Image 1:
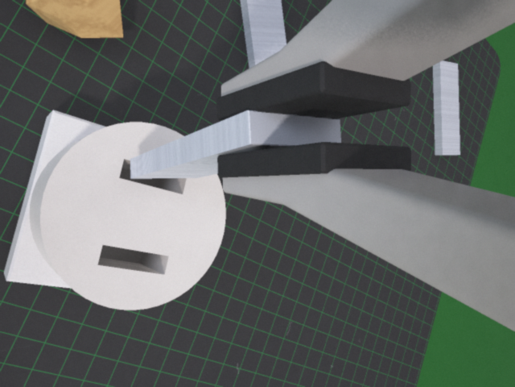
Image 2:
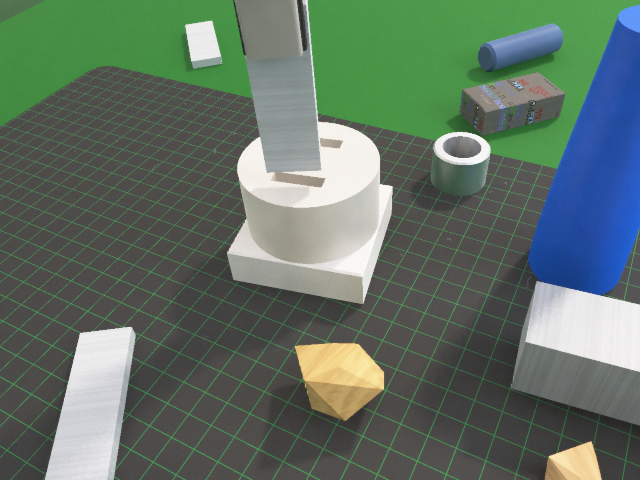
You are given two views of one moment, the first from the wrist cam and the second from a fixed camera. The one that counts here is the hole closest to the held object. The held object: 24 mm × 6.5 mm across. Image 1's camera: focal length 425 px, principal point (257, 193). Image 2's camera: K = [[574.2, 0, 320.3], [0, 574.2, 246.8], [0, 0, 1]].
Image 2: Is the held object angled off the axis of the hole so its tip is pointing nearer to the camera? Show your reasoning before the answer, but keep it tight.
Tip at (294, 167)
50 mm back along its center line: (280, 63)
If it were straight, that would be at (282, 59)
The difference has a component of 3.7 px nearer to the camera
At about 1.24 px/mm, that's 3.7 / 1.24 = 3.0 mm
Its tail end leans asin(3.0 / 50) = 3° that way, so its tip points further from the camera
=> no
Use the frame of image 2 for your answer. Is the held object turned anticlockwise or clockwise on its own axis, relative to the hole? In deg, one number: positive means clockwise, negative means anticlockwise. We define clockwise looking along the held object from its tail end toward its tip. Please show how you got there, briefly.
Across its tip, its midline runs from (267, 168) to (321, 166)
Matched to the hole, that would run from (268, 163) to (320, 170)
So it's rolled about 15° anticlockwise
=> -15
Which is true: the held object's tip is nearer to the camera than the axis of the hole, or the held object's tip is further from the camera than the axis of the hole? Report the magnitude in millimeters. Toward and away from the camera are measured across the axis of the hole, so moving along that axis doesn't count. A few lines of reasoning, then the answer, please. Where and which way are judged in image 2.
Image 2: tip at (294, 167), hole at (297, 179)
Image 1: tip at (164, 169), hole at (154, 177)
Let g be the gap along the axis, d the offset away from image 2's camera, and s the offset to the right in image 2
s ≈ -0.9 mm
In image 2 it looks 5.4 mm out along the axis: 0.79 g + 0.61 d = 5.4
In image 1 it looks -2.6 mm across the axis (down is positive): 1.0 d + 0.05 s = -2.6
Solving: g = 8.8 mm, d = -2.6 mm
=> 2.6 mm nearer
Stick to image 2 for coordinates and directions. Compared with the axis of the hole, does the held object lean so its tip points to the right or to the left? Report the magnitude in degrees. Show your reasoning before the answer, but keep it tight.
Tip at (294, 167)
50 mm back along its center line: (280, 63)
If it were straight, that would be at (282, 59)
The difference has a component of 2.2 px to the left
At about 2.67 px/mm, that's 2.2 / 2.67 = 0.8 mm
Its tail end leans asin(0.8 / 50) = 1° that way, so its tip points to the right
=> 1° right
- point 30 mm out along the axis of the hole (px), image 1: (188, 174)
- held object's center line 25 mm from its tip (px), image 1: (195, 160)
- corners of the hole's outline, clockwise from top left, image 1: (124, 158), (186, 176), (182, 194), (119, 178)
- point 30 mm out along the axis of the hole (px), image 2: (291, 122)
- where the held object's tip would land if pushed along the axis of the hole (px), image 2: (296, 183)
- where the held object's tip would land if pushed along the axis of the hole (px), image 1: (155, 170)
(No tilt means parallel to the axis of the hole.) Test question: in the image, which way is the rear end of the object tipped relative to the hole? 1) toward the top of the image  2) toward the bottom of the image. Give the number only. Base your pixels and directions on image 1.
1
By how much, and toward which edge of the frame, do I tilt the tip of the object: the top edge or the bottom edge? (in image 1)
3° toward the top edge
